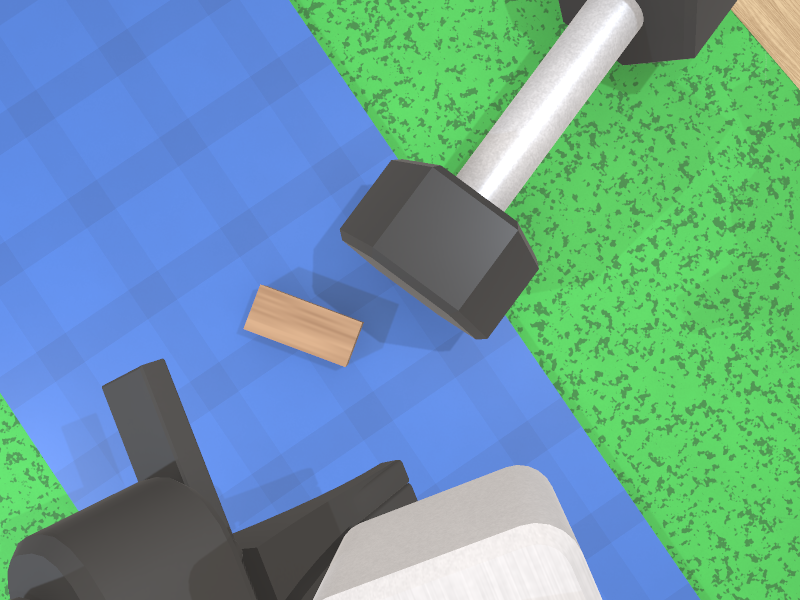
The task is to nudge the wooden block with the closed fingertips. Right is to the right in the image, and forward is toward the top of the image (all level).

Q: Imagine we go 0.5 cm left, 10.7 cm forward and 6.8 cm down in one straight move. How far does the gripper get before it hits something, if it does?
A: About 7.0 cm
